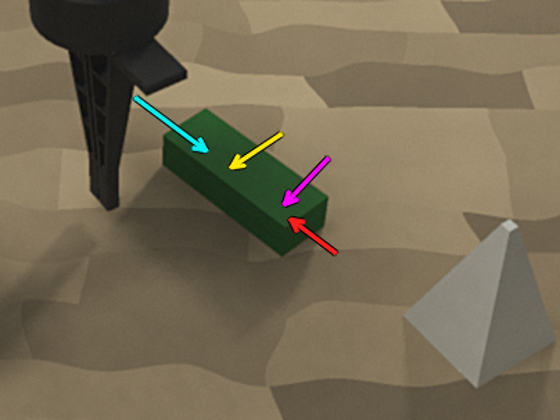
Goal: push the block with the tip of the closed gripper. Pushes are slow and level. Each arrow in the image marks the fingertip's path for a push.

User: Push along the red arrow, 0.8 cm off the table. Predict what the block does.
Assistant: It slides along with almost no turn.
